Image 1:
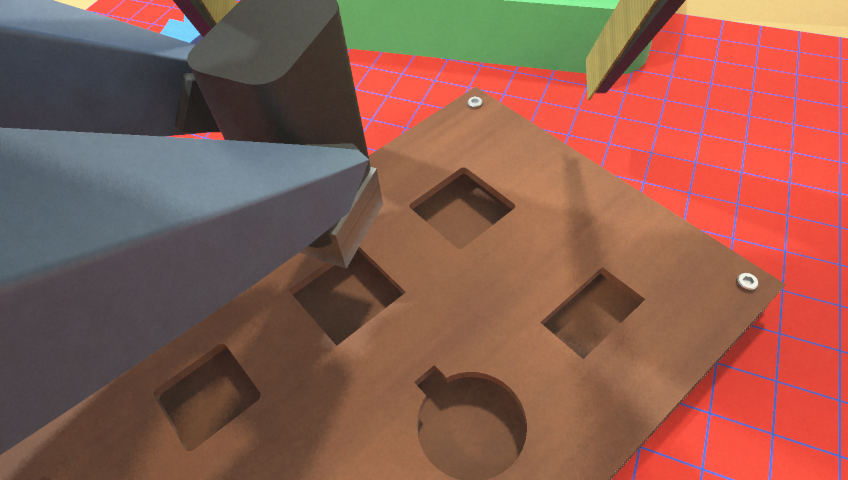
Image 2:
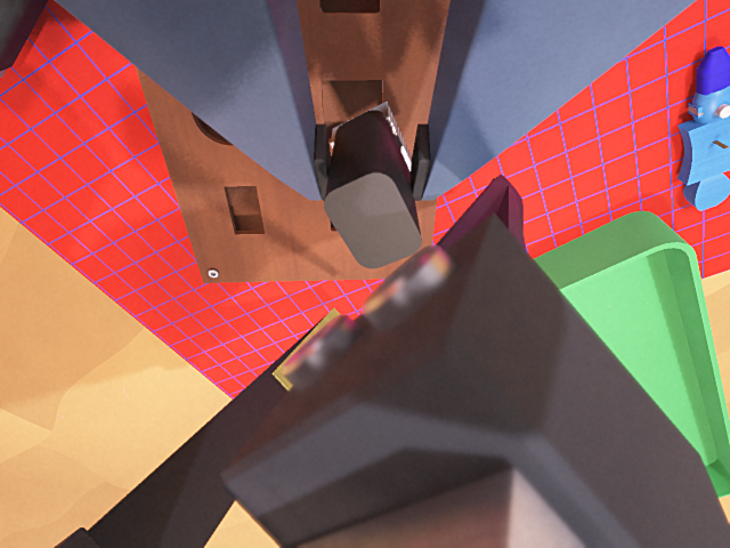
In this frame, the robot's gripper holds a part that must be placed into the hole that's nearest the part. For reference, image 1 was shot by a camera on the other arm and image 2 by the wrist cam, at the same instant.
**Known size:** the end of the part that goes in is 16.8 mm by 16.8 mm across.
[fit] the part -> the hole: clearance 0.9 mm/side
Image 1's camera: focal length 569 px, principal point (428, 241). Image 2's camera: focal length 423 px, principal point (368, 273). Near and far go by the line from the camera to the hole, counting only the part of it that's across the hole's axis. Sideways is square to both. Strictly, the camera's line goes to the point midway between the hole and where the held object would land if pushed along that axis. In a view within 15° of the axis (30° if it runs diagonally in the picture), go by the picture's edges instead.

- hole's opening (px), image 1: (346, 291)
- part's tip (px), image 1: (329, 226)
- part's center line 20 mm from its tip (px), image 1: (307, 158)
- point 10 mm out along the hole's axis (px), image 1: (337, 265)
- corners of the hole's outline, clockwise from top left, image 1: (288, 289), (355, 242), (406, 292), (336, 346)
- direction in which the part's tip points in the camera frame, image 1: [0.05, 0.57, 0.82]
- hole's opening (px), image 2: (352, 112)
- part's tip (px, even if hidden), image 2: (372, 140)
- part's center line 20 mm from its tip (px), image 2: (373, 170)
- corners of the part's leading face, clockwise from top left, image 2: (335, 128), (385, 102), (408, 152), (360, 174)
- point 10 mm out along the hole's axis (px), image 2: (352, 123)
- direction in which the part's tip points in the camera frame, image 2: [0.00, -0.62, 0.78]
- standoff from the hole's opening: 15.1 mm
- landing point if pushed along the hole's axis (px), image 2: (370, 122)
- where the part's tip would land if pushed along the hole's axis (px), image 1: (343, 267)
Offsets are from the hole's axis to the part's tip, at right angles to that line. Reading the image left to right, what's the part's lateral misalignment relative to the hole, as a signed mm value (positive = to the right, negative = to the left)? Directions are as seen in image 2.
+5.3 mm
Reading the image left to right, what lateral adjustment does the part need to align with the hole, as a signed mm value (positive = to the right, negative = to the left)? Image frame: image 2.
-5.3 mm
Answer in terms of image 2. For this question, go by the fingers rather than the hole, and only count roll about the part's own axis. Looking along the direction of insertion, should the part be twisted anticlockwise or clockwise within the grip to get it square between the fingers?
clockwise
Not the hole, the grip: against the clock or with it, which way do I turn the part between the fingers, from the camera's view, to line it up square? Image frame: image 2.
with
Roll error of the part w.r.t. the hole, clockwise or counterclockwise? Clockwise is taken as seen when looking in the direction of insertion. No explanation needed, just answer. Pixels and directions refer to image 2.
counterclockwise
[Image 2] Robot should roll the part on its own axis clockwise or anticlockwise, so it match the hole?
clockwise
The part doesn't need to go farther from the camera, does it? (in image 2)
No, it doesn't.
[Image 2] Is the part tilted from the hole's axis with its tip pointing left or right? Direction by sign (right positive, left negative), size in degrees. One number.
+2.0
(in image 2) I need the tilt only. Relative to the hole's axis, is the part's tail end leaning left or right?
left
